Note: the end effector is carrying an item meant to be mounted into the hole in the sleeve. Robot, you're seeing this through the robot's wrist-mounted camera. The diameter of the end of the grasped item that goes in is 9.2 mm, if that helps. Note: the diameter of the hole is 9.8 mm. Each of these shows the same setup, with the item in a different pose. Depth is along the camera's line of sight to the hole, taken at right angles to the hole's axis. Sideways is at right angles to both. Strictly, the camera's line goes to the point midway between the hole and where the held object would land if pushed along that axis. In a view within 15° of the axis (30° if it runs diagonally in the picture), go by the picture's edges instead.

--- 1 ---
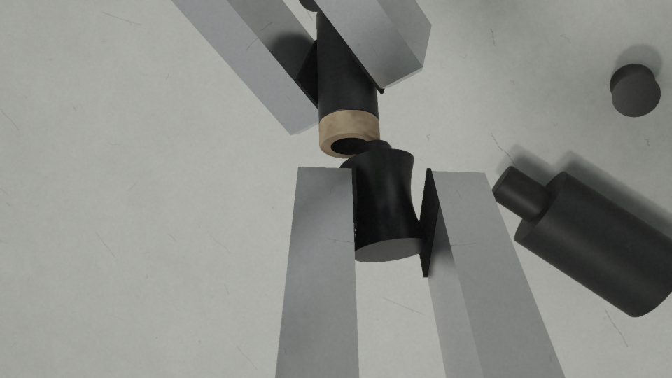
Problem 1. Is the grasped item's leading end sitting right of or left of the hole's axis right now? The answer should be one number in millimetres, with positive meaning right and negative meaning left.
6
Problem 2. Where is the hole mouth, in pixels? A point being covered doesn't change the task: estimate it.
[350, 146]
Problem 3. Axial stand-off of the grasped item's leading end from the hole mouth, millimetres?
1 mm

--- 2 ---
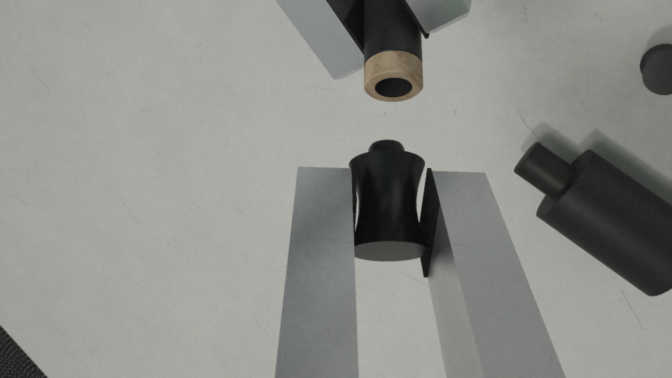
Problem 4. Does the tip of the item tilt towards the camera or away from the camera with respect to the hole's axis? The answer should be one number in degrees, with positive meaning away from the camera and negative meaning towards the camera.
-1.0
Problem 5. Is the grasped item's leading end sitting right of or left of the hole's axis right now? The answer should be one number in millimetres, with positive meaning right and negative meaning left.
-2
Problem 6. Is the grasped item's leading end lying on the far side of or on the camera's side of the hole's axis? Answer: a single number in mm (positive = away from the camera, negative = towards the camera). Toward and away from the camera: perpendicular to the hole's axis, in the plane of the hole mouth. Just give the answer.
0
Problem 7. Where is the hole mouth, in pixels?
[393, 87]
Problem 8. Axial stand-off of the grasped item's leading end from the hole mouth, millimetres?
17 mm

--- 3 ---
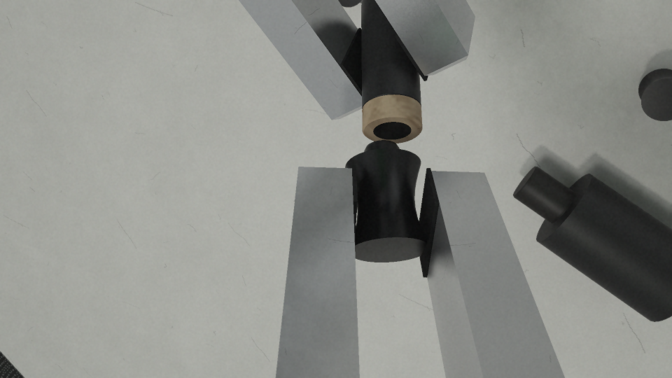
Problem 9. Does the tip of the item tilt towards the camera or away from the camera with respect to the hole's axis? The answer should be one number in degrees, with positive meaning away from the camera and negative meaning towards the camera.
1.4
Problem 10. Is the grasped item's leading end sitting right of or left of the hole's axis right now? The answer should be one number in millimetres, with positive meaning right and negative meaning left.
-3
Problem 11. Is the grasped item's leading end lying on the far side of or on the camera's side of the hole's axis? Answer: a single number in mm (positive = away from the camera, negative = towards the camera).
-1
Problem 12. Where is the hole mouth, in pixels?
[392, 131]
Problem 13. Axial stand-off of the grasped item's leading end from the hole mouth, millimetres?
5 mm

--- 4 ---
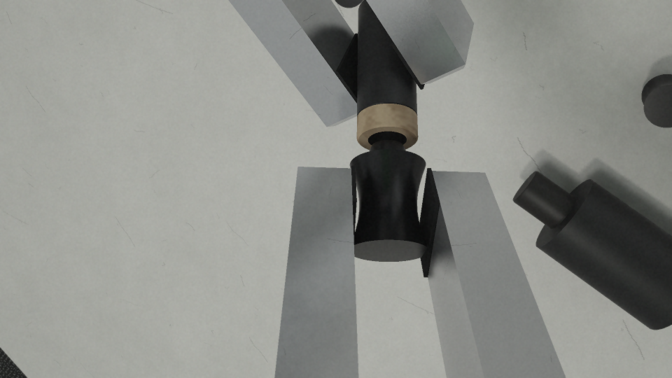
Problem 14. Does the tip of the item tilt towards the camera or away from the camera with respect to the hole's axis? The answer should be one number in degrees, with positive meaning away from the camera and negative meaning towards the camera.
0.0
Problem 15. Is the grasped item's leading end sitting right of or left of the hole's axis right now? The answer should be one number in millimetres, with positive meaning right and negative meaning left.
0
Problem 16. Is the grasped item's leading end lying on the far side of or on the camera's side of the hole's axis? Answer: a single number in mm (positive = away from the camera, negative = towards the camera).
0
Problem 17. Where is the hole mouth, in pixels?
[387, 140]
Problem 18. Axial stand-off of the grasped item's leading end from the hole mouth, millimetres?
2 mm

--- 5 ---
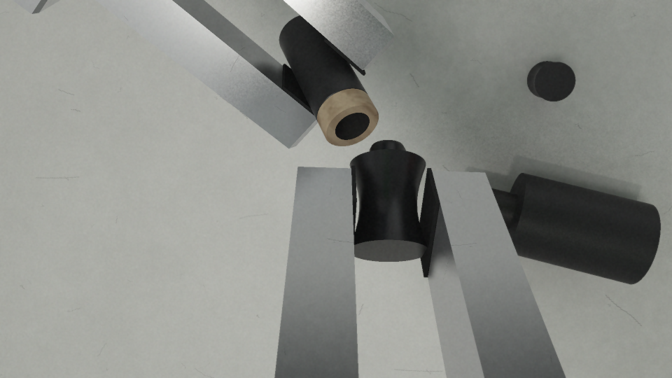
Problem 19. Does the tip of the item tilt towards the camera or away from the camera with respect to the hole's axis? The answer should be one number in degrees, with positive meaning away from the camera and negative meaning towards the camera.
-7.2
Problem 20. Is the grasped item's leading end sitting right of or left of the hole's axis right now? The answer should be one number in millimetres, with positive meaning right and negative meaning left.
5
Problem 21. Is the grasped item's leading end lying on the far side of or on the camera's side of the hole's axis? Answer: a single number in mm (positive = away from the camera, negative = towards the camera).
0
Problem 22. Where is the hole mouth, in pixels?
[352, 126]
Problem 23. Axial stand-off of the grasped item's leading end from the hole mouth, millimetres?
12 mm

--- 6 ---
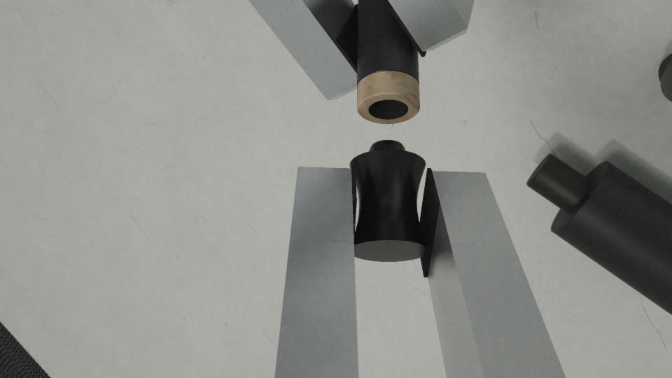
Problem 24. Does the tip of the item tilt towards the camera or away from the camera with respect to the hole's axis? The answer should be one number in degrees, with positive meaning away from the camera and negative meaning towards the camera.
-0.2
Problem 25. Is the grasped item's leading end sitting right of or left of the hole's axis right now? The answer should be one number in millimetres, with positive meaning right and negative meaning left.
0
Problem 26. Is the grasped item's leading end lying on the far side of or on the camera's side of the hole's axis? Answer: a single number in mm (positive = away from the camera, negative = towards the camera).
7
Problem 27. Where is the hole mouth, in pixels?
[388, 109]
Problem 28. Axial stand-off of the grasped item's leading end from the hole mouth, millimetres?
7 mm
